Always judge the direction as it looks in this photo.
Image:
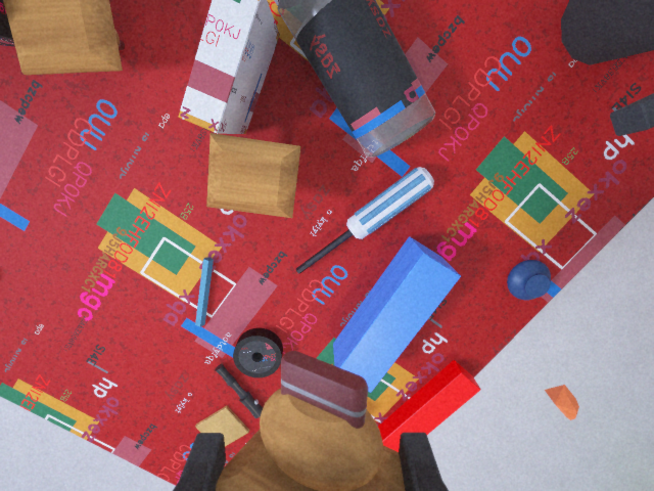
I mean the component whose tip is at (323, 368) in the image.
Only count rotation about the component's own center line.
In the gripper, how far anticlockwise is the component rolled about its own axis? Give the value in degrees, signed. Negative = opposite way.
-30

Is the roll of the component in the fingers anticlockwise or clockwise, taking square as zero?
Clockwise
